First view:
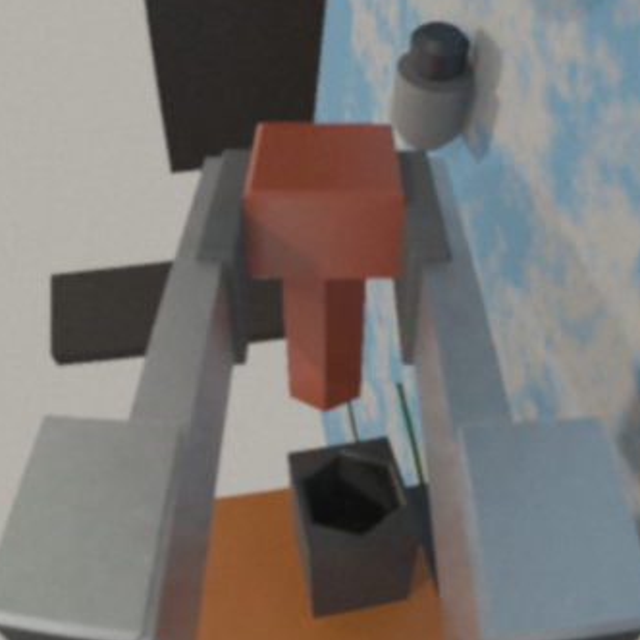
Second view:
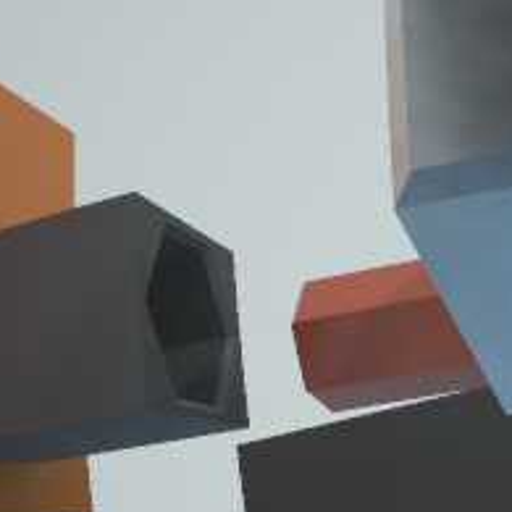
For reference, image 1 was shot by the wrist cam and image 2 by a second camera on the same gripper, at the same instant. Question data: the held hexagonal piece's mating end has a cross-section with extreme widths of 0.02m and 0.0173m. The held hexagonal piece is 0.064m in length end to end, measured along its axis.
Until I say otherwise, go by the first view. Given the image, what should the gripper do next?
Twist the held hexagonal piece 12 deg counterclockwise, as seen from its rear end. Move the held hexagonal piece 6.4 mm right and 28.2 mm towards the camera. Then push it straight in.
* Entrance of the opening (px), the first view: [351, 491]
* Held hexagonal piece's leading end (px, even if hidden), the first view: [325, 383]
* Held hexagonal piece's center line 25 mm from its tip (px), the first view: [325, 307]
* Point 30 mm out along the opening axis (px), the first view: [354, 405]
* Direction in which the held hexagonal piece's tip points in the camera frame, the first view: [0.00, 0.83, 0.56]
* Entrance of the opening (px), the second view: [195, 320]
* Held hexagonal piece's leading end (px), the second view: [314, 348]
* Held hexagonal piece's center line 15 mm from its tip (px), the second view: [410, 331]
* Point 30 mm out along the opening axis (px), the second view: [431, 273]
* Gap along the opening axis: 5.5 mm
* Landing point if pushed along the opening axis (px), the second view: [280, 355]
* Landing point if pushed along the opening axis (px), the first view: [325, 398]
